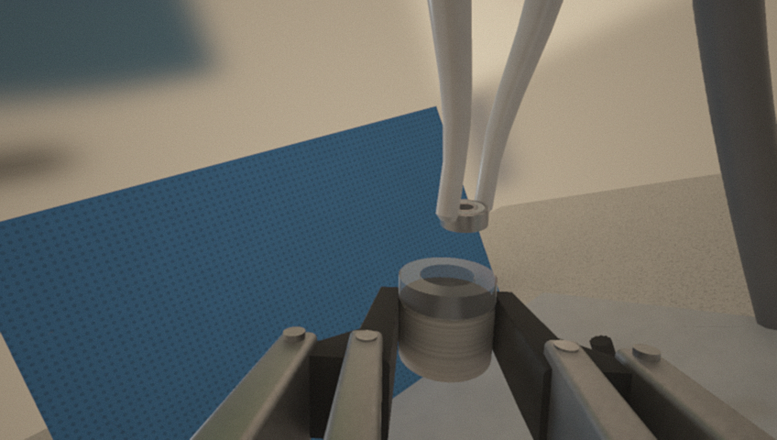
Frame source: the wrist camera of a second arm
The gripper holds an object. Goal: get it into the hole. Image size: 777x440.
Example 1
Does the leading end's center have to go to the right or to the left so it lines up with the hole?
Left

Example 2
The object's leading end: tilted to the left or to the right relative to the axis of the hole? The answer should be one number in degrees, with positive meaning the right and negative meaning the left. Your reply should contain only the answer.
1

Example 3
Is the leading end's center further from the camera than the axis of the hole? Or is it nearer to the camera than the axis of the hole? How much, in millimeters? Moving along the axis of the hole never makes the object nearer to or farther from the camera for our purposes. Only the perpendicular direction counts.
20 mm further

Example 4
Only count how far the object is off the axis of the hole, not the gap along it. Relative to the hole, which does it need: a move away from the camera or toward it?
toward

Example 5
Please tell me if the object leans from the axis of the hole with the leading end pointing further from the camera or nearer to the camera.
Further

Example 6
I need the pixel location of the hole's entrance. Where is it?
(447, 274)

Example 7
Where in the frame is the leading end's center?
(464, 223)

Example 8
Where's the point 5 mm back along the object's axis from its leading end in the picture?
(464, 209)

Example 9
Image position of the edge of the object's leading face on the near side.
(464, 232)

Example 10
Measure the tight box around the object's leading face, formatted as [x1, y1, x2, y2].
[440, 214, 488, 232]

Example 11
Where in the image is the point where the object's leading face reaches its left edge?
(440, 222)

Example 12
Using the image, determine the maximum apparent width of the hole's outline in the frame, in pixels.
55

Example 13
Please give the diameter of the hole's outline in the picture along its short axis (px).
22

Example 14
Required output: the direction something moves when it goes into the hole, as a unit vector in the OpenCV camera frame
[0.00, 0.97, 0.25]

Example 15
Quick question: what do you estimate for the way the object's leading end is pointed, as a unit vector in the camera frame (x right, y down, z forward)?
[0.05, 0.92, 0.38]

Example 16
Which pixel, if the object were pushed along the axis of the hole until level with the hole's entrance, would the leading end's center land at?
(462, 253)
